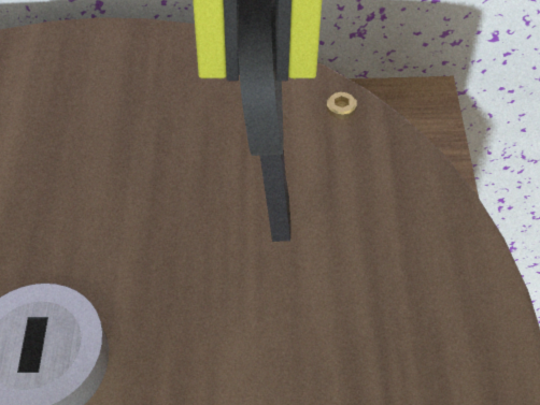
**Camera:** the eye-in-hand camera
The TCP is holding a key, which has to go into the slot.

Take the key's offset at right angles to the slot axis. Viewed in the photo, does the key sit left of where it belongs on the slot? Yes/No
No

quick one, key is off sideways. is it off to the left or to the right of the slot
to the right

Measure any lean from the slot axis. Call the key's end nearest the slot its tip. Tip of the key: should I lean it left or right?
Left.

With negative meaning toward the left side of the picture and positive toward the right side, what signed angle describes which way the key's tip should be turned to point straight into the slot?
-3°

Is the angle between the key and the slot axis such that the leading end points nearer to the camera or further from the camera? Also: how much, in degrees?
Nearer, 1°

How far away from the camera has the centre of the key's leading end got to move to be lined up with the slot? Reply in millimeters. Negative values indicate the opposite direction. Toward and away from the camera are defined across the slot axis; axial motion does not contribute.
-0.6

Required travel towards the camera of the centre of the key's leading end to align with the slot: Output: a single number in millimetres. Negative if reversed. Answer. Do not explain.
0.6

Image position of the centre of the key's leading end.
(282, 228)

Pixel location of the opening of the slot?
(33, 344)

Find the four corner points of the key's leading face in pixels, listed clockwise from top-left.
(273, 221), (290, 220), (291, 234), (273, 235)

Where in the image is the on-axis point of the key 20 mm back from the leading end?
(271, 143)

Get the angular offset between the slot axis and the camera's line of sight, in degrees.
30°

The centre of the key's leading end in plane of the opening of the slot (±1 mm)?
No

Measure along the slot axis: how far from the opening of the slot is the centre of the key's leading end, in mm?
12.0 mm

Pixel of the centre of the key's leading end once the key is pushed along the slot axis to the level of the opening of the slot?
(283, 269)

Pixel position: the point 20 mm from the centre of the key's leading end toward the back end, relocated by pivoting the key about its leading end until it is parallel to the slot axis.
(280, 143)

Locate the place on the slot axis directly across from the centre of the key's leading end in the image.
(12, 306)
